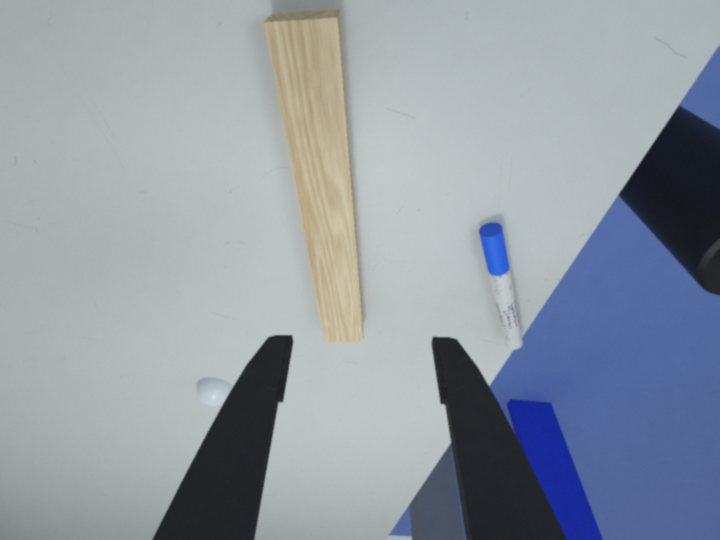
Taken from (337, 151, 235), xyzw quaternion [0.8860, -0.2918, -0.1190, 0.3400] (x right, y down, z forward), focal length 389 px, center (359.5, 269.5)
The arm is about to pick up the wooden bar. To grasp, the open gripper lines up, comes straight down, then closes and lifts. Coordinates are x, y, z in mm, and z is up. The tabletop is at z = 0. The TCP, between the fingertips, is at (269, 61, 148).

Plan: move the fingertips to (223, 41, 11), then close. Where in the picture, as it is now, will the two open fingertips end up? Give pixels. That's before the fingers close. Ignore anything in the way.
(291, 218) and (363, 219)

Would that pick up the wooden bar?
Yes.
